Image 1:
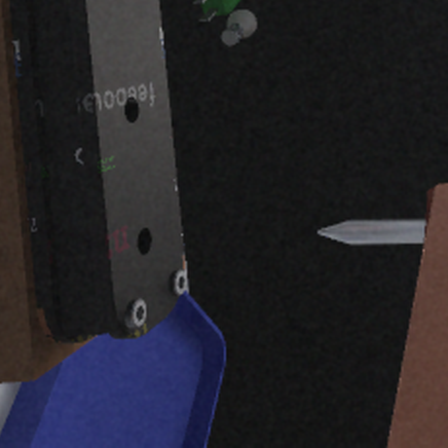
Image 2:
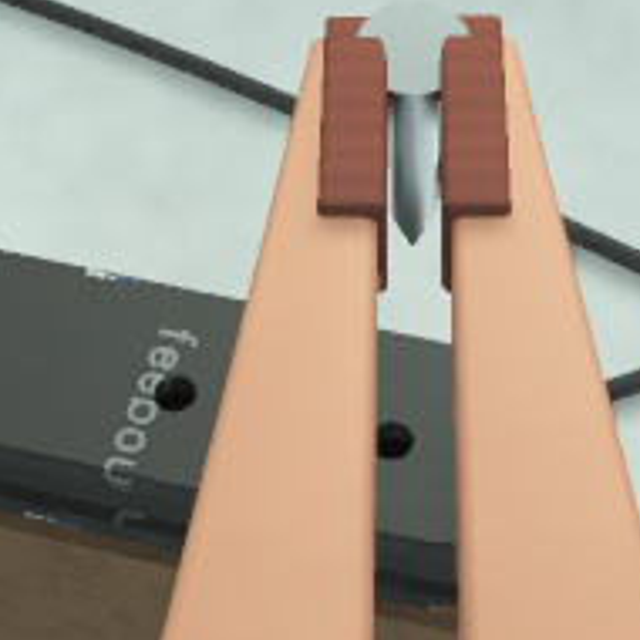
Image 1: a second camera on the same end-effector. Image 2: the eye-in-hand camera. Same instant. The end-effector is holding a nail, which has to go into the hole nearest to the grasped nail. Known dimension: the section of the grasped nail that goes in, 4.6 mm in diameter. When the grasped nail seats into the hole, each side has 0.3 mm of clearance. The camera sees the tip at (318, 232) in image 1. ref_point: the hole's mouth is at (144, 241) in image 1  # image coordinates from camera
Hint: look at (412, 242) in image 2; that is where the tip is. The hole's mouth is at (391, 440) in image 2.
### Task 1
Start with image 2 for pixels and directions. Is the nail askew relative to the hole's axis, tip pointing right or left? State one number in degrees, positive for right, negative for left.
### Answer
0

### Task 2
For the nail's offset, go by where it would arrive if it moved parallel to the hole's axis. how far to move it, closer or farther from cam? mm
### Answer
closer, 1.4 mm

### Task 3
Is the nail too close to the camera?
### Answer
No.

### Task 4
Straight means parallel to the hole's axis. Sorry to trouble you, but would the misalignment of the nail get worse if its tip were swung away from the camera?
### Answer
Yes

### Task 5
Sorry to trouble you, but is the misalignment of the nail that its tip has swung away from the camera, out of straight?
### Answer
Yes
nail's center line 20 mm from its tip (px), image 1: (416, 230)
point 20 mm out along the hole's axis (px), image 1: (242, 232)
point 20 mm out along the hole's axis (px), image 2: (390, 337)
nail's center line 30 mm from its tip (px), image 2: (413, 72)
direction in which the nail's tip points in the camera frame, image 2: [0.01, 0.54, 0.84]
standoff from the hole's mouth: 34.3 mm
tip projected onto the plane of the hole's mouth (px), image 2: (411, 430)
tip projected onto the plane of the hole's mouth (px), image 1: (150, 247)
